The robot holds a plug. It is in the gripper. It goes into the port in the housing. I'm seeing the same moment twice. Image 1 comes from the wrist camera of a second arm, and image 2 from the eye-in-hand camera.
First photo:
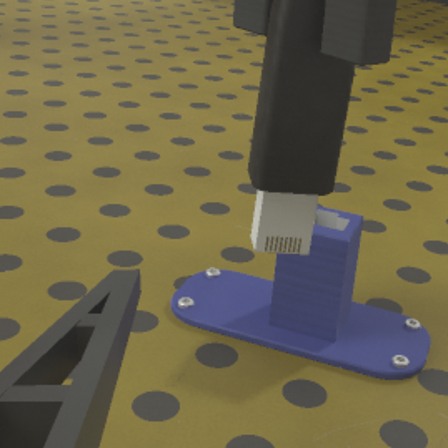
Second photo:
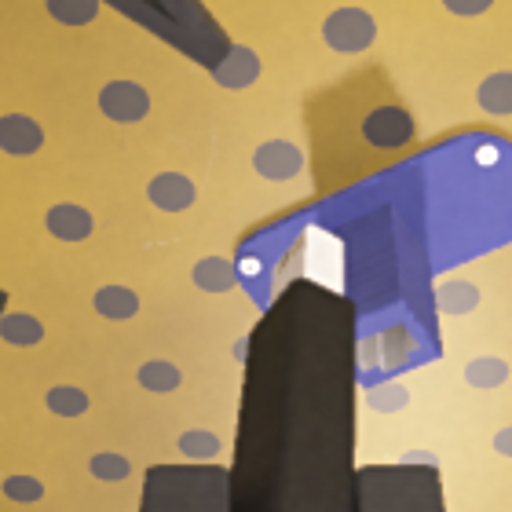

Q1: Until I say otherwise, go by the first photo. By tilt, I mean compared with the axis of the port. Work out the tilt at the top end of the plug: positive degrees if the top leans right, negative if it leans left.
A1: +2°

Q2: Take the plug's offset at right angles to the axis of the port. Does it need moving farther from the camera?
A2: Yes.

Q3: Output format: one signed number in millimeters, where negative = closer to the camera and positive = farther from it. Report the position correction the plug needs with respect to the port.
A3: 29.2

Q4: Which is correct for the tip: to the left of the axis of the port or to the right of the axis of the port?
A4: left

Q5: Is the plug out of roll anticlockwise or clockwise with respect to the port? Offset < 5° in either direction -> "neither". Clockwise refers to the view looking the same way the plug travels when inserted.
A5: anticlockwise

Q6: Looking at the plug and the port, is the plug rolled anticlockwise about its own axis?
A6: yes
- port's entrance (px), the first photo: (323,219)
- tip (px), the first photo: (279,246)
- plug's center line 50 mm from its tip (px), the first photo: (315,19)
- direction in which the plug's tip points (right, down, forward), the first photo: [-0.14, 0.94, 0.31]
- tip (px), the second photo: (307,253)
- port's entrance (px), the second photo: (382,347)
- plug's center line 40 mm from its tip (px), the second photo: (292,457)
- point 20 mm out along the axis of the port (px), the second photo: (389,437)
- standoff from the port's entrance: 5.5 mm
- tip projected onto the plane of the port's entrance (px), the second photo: (307,231)
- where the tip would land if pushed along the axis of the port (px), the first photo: (276,269)

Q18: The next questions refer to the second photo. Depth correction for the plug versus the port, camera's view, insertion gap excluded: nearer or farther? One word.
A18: farther
